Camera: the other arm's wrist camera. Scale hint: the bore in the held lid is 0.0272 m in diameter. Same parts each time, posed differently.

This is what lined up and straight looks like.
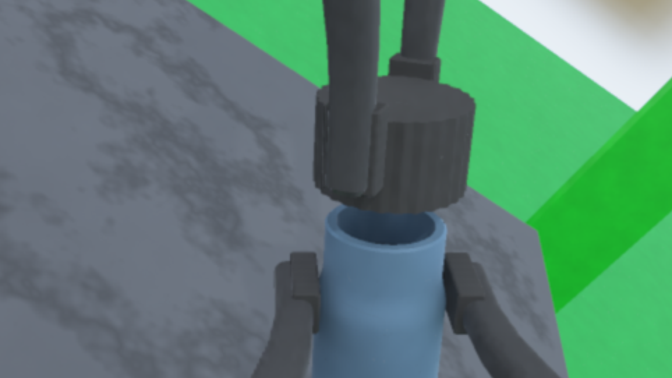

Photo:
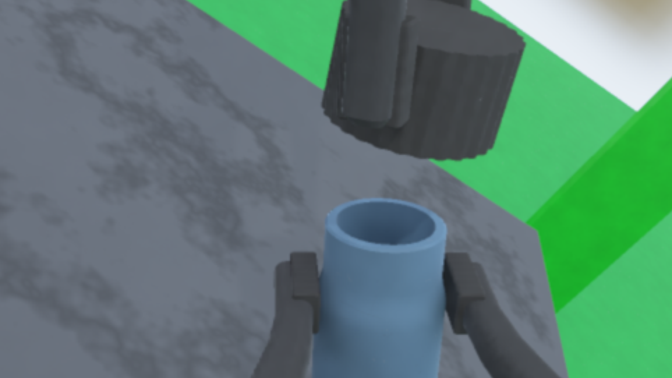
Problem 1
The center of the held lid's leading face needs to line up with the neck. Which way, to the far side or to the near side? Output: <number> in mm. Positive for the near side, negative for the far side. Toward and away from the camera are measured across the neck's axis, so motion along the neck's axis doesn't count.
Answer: -17
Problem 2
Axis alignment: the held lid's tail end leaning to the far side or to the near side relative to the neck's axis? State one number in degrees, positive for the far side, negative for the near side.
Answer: -3

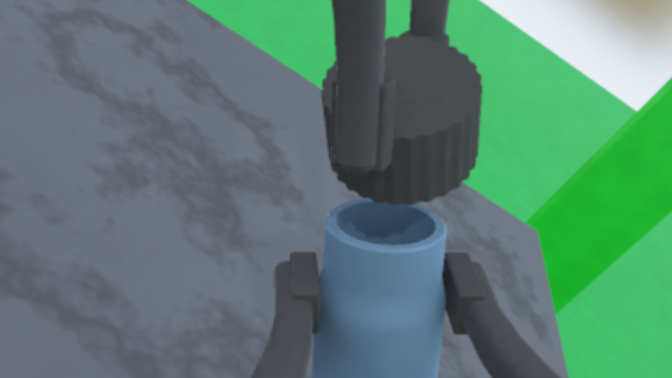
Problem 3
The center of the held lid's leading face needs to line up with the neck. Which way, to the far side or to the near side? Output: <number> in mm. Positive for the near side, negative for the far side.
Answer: +8
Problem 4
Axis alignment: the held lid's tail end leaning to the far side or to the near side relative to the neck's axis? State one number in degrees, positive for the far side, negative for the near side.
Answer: -24

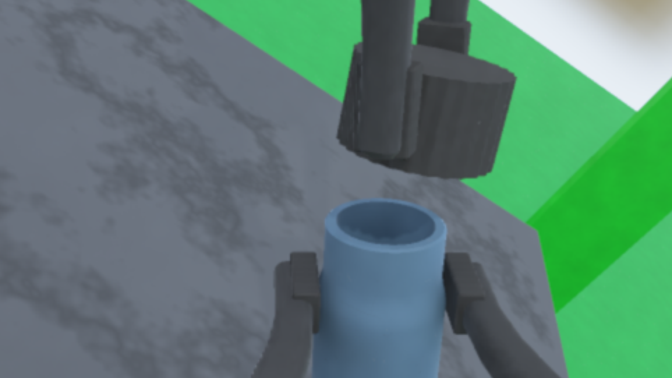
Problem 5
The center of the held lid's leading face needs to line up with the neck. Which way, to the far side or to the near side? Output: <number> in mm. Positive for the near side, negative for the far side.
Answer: -3
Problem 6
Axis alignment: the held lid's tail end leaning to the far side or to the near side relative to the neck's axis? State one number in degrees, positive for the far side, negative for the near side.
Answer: +4
